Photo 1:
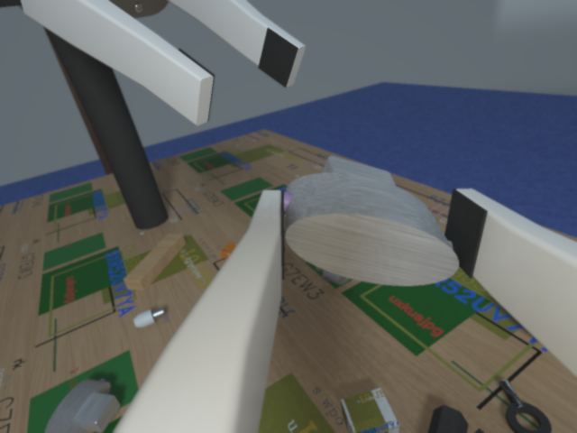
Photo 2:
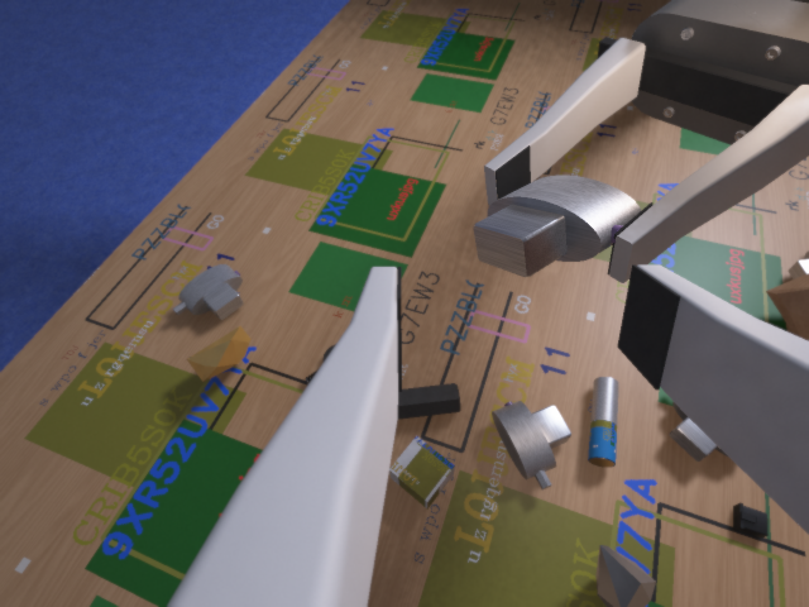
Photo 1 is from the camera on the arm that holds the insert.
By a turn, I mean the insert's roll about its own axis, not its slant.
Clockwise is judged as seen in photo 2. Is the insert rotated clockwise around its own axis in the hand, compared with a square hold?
No

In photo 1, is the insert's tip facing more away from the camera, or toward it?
Away

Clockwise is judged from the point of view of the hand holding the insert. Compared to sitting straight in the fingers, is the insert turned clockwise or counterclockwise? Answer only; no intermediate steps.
Clockwise

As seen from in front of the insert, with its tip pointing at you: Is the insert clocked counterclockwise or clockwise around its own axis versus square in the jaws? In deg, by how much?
17° counterclockwise
